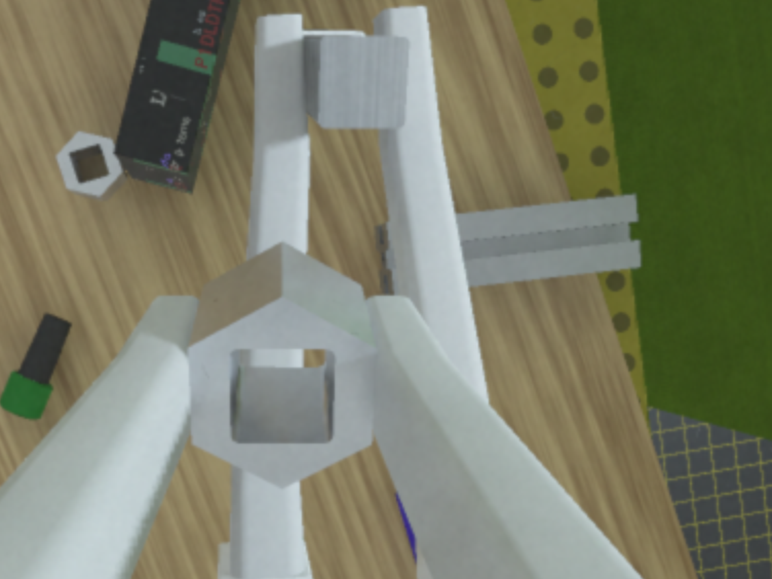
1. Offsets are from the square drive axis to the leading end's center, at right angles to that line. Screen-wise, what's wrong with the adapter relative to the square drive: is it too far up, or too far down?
It's too far down on the screen.
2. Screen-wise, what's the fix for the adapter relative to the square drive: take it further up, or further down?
Take it further up on the screen.
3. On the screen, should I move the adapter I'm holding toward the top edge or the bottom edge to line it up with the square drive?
top
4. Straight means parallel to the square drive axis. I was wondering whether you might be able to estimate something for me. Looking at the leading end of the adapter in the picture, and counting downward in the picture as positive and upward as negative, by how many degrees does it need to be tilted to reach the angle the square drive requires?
+4°
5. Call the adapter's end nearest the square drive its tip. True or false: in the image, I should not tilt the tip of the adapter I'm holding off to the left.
False
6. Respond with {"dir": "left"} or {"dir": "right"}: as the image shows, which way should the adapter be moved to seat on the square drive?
{"dir": "right"}
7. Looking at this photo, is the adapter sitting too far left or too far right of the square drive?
It's sitting too far left.
